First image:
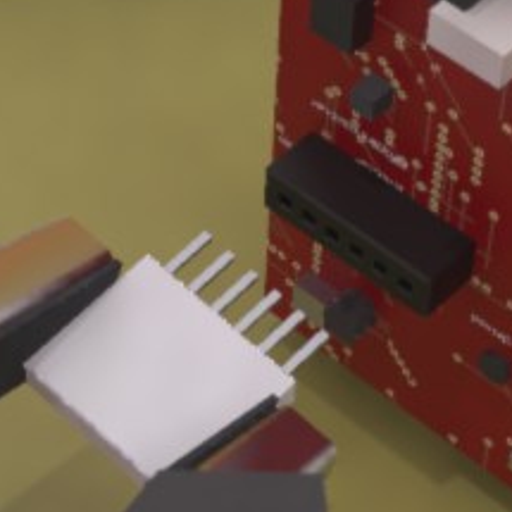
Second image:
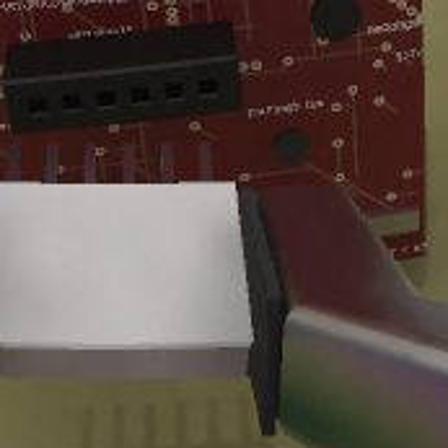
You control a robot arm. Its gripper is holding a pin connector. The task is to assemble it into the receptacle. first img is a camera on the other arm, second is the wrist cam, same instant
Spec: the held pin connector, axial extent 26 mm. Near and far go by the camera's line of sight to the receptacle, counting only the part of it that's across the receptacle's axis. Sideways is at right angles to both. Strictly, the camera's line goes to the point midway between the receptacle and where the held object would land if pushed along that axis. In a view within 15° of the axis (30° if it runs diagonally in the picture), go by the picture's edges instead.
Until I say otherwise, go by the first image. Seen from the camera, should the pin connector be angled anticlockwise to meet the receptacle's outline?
Yes
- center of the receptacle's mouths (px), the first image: (343, 243)
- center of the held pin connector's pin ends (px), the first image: (266, 284)
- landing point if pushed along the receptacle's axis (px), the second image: (109, 84)
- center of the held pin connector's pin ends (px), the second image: (109, 147)
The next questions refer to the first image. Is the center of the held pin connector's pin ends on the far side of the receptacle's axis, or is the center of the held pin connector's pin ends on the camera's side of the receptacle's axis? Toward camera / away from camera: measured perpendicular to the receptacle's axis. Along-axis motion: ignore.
camera's side
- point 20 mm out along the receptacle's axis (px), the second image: (125, 215)
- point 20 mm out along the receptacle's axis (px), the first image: (220, 344)
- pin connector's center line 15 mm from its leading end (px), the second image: (109, 263)
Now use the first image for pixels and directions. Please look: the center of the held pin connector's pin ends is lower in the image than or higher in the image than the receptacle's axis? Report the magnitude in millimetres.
1.9 mm higher
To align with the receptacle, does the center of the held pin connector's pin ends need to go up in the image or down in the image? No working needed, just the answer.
down
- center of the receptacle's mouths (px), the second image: (123, 98)
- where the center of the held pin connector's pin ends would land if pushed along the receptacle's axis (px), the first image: (336, 227)
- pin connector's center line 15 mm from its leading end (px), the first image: (169, 372)
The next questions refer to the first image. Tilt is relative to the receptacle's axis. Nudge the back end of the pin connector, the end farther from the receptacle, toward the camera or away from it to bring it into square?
Toward the camera
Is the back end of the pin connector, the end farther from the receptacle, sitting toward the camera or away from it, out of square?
Away from it
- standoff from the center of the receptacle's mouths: 11.5 mm
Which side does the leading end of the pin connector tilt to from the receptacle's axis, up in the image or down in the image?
up
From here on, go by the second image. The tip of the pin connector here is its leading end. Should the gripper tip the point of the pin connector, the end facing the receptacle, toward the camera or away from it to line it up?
Away from it
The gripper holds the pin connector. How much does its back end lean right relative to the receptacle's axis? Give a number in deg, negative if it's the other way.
0
